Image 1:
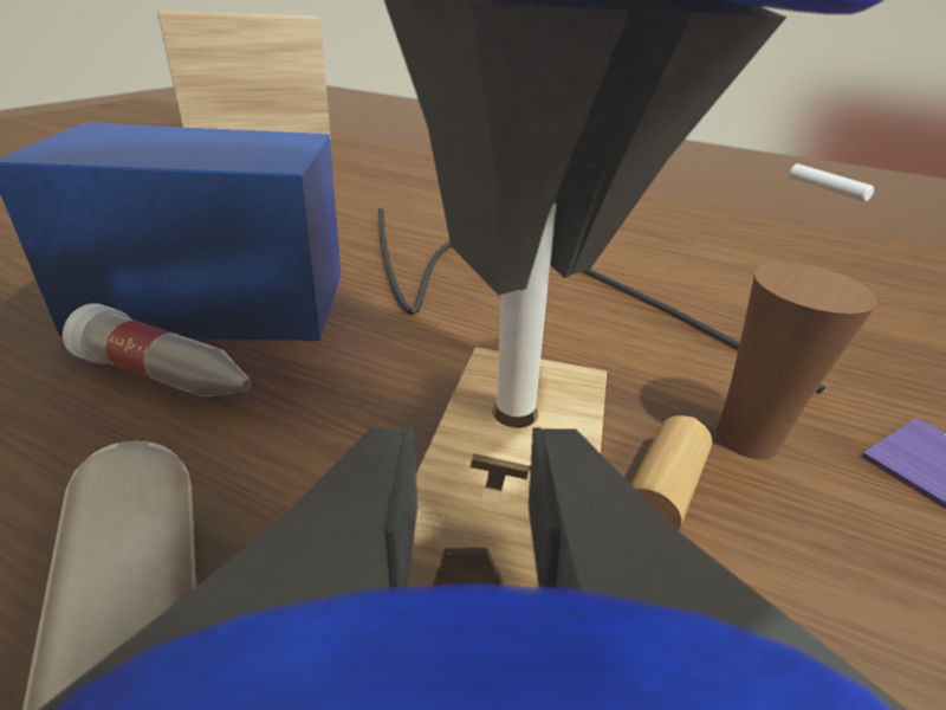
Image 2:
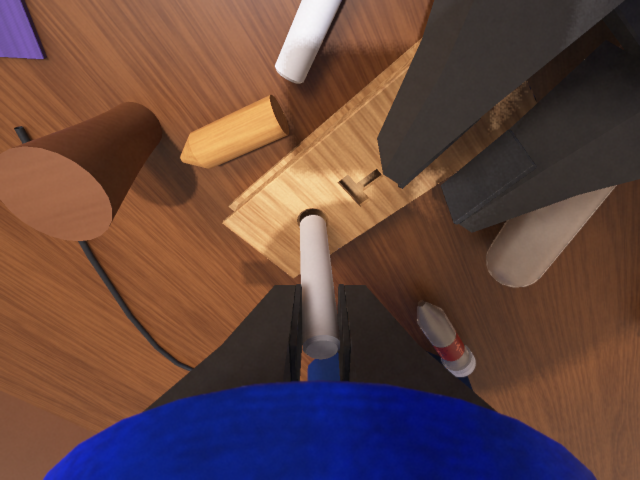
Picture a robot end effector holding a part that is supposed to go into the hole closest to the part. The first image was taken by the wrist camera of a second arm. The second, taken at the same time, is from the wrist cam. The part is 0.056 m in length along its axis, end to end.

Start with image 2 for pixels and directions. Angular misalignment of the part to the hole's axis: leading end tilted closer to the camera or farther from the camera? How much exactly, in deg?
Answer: 0°

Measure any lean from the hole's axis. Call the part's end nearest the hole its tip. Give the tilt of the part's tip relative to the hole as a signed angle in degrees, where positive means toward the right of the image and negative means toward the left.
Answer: -3°
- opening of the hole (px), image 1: (515, 412)
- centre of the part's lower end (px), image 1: (515, 406)
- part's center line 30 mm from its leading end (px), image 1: (523, 306)
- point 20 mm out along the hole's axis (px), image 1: (523, 348)
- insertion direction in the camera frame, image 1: [-0.06, 0.83, 0.55]
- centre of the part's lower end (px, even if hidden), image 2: (312, 224)
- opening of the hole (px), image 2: (312, 221)
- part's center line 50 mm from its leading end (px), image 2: (320, 331)
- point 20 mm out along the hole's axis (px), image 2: (311, 254)
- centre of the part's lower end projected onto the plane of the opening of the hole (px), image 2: (312, 221)
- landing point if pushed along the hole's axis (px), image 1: (515, 412)

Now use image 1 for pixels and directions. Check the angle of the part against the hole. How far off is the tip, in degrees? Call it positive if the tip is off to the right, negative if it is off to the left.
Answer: +2°
